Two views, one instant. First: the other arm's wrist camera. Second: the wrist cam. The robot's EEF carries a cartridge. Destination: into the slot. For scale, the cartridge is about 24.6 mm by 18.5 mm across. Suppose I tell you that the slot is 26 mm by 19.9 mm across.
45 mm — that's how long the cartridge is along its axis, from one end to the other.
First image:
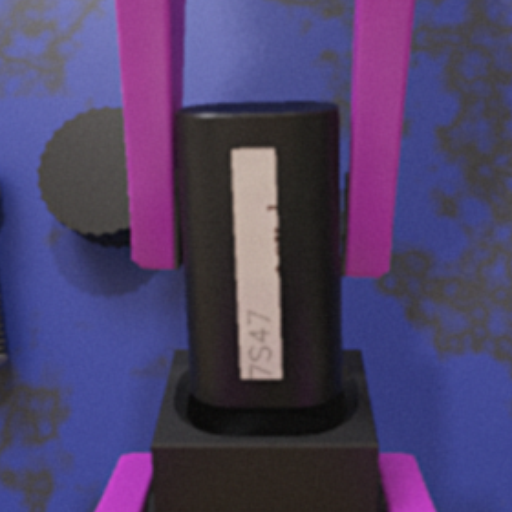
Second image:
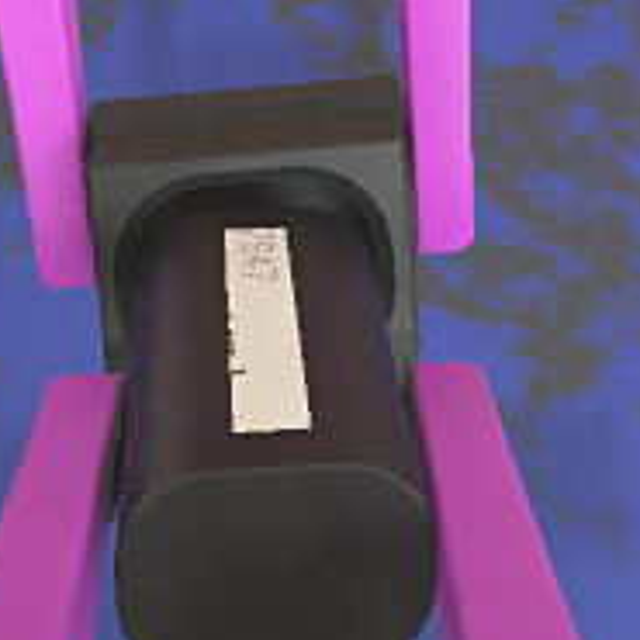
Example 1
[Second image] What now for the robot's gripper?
Tilt the cartridge's tail end 2° left and 7° toward the camera, pivoting on its tip. Turn it 3° counterclockwise, as seen from its tail end. Shift the cartridge 0.6 mm toward the camera. Then guide it straight in.

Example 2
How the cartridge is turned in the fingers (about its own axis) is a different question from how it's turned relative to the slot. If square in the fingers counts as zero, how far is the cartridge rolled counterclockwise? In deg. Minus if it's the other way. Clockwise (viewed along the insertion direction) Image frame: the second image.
0
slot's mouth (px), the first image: (266, 391)
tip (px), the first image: (267, 381)
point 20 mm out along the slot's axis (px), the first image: (265, 279)
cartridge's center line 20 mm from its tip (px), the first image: (263, 264)
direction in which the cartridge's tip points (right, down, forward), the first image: [0.03, 0.98, 0.21]
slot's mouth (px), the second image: (255, 278)
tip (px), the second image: (254, 289)
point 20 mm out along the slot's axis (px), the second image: (255, 358)
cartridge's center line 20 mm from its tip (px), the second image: (263, 395)
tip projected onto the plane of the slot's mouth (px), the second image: (254, 284)
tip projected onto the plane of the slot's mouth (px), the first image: (267, 389)

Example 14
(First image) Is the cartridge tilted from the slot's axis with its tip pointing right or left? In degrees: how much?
right, 1°

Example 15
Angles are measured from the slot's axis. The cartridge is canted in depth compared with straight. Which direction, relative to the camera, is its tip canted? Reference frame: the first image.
Toward the camera
